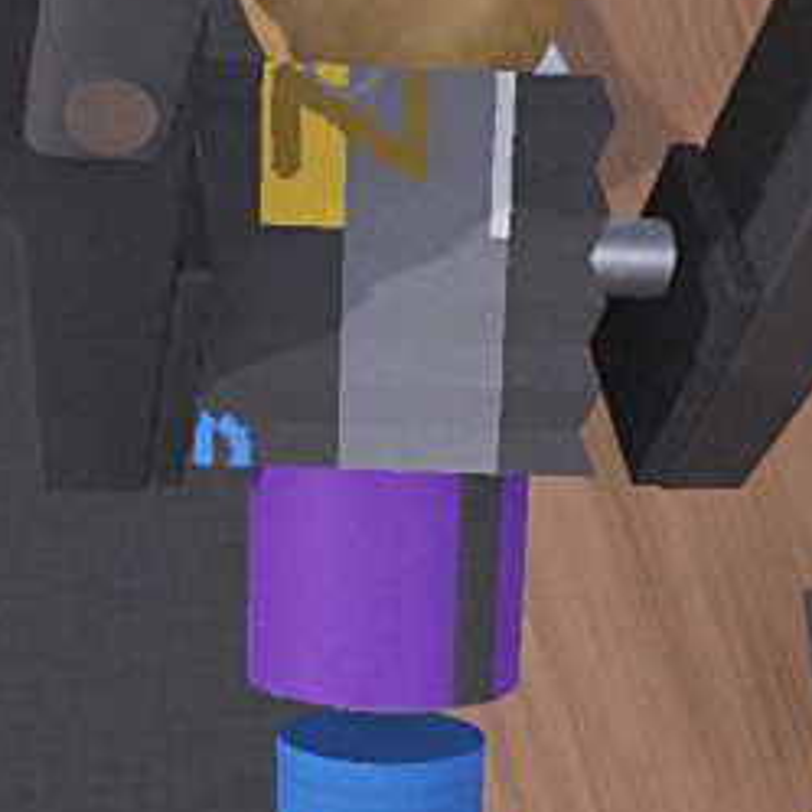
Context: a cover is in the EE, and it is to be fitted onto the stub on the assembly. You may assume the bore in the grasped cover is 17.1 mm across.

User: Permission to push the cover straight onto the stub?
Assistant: Yes. It's lined up and straight, so push it straight on.
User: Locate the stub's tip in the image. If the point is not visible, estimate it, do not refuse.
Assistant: x=382, y=733
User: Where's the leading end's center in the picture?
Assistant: x=383, y=677
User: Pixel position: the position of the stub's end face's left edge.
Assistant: x=278, y=730
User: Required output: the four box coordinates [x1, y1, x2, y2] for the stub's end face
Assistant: [278, 706, 485, 764]
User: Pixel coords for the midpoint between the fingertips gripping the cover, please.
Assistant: x=397, y=410
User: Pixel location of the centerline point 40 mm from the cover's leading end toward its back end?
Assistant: x=401, y=122
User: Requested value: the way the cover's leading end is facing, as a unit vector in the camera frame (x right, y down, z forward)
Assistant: [-0.04, 0.97, 0.22]
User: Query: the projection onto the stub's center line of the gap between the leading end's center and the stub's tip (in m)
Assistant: 0.0044 m
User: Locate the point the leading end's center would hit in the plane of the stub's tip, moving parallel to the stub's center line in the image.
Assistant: x=382, y=733
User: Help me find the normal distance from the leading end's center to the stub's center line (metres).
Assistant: 0.0000 m
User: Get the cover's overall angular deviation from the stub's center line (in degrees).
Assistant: 0.0°
